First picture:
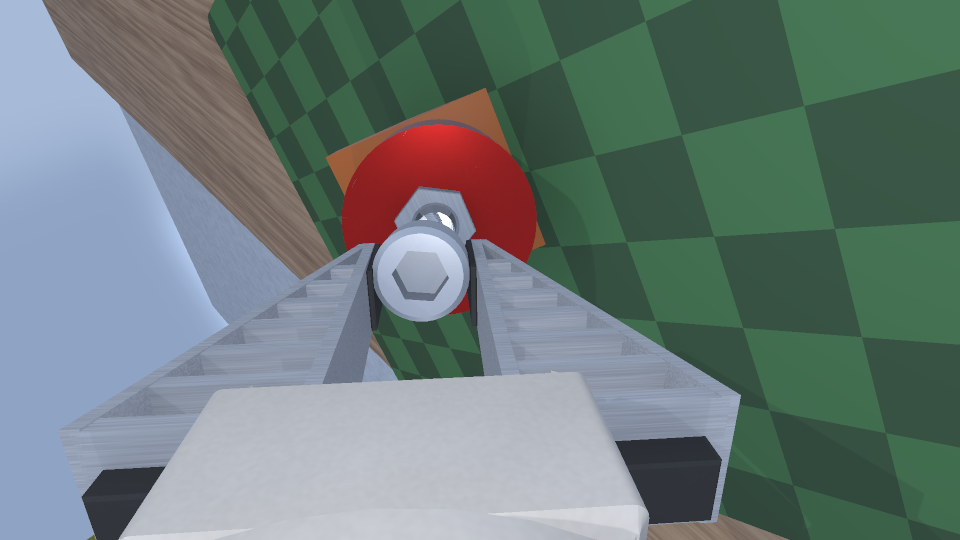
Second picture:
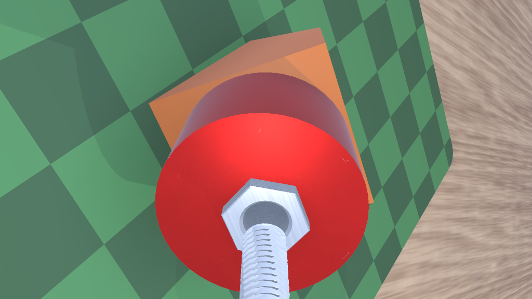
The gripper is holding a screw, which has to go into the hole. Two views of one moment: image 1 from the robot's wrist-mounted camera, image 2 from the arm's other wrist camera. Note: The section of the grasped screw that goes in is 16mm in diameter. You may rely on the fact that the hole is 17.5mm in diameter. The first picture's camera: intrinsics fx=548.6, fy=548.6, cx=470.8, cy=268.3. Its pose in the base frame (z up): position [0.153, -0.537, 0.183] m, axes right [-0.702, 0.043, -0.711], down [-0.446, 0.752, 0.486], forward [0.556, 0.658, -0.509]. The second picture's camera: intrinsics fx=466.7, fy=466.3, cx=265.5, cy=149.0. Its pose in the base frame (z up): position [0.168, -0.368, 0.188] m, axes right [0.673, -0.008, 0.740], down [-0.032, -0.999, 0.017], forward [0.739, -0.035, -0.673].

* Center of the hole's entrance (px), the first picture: (435, 226)
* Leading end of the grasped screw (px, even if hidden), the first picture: (435, 231)
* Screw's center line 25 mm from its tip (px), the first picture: (432, 241)
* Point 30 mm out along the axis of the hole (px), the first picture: (435, 245)
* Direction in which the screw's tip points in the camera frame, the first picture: [-0.02, -0.20, 0.98]
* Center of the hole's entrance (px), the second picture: (265, 223)
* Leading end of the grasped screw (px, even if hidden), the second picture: (264, 239)
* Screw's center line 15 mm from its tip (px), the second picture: (264, 269)
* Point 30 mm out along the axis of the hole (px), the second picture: (262, 277)
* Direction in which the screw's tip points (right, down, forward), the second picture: [0.00, -0.52, 0.85]
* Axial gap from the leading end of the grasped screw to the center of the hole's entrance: 10 mm
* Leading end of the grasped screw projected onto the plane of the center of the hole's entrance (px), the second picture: (265, 223)
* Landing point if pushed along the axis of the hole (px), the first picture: (435, 226)

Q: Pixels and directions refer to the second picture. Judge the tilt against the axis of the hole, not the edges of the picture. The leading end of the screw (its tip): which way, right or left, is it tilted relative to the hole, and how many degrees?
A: Left, 2°

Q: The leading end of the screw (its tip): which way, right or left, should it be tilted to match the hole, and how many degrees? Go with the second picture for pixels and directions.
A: Right, 2°

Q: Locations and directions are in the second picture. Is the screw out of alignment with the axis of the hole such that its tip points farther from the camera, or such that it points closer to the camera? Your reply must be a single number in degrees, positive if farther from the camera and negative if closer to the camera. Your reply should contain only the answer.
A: -6

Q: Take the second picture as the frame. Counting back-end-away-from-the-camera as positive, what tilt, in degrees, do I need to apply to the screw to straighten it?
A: -6 degrees
